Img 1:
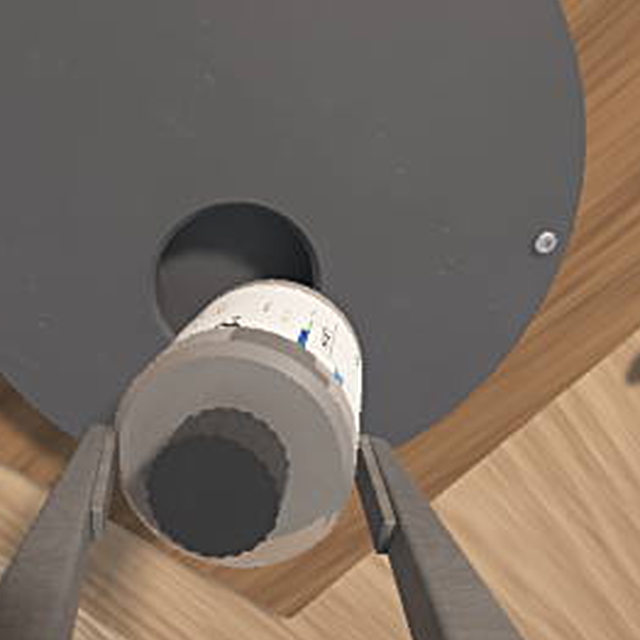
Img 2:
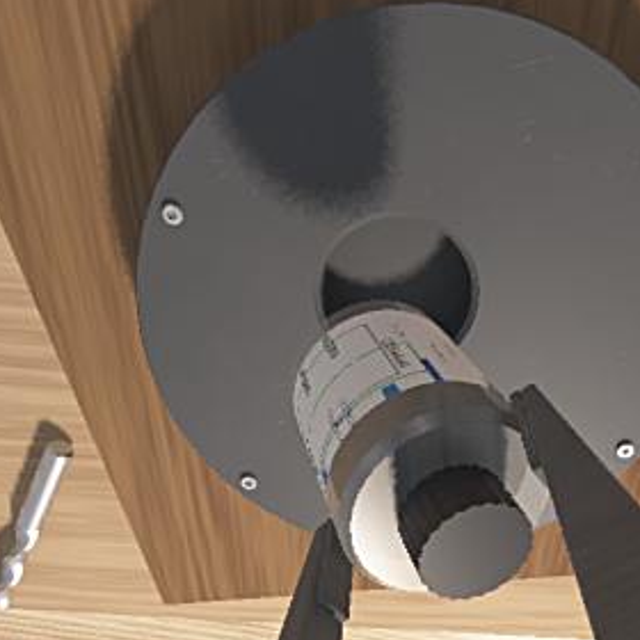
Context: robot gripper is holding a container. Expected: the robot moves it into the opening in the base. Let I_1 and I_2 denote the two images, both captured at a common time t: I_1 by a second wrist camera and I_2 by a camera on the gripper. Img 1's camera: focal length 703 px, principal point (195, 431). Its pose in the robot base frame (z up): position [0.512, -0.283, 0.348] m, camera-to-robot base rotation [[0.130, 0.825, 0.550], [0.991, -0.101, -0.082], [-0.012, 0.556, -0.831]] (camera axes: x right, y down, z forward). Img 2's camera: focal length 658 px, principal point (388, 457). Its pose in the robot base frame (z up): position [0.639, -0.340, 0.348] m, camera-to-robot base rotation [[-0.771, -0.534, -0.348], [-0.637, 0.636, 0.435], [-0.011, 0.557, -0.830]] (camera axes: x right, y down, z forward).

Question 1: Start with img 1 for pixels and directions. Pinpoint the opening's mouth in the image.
(234, 290)
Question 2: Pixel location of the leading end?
(272, 366)
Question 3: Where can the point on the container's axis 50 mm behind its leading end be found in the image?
(234, 448)
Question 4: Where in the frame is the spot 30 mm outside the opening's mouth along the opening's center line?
(238, 335)
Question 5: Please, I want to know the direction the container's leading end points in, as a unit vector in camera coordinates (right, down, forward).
[0.23, -0.37, 0.90]
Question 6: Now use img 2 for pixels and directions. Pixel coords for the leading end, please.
(371, 378)
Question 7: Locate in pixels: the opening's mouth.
(396, 297)
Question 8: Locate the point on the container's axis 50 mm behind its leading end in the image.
(438, 489)
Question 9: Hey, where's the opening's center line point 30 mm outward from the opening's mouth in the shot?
(396, 337)
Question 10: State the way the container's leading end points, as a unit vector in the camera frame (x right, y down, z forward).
[-0.28, -0.53, 0.80]
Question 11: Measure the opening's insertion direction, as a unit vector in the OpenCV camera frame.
[0.01, -0.56, 0.83]
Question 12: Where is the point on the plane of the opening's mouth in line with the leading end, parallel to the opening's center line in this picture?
(376, 311)
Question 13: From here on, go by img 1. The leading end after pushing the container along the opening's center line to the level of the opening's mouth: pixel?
(260, 292)
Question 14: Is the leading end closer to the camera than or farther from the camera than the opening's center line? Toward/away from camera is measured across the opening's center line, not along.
Farther
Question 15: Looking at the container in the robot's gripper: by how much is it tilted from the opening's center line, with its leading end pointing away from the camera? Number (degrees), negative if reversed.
13
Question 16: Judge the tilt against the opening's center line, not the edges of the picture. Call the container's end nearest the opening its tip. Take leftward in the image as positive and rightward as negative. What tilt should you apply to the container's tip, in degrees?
11°
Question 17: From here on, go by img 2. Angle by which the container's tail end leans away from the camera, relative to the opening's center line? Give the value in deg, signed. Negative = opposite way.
-1
